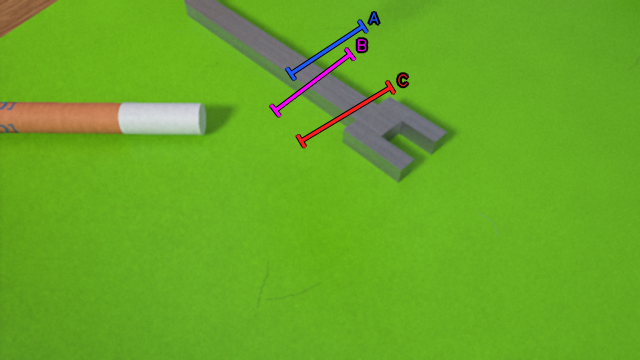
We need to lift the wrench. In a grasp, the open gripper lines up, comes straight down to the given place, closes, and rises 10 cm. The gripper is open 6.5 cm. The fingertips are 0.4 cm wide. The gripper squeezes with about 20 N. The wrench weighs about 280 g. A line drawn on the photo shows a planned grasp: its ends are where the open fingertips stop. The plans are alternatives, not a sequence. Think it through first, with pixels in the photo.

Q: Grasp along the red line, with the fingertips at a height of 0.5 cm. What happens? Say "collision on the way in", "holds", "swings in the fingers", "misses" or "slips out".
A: Open fingertips: (301, 141) and (390, 87)
Way in: clear.
The fingers overlap it by 0.5 cm from their tips.
Width at the pads: 1.5 cm
Once gripped, the pads press on it head-on.
Weight: about 280 g
Center of mass: (300, 74), 4.2 cm horizontally from the middle of where it's gripped
The pads can hold that.
Answer: holds

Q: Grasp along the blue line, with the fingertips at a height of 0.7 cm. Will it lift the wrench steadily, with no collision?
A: Open fingertips: (290, 73) and (362, 26)
Way in: a finger hits the wrench at (285, 69).
Answer: No.
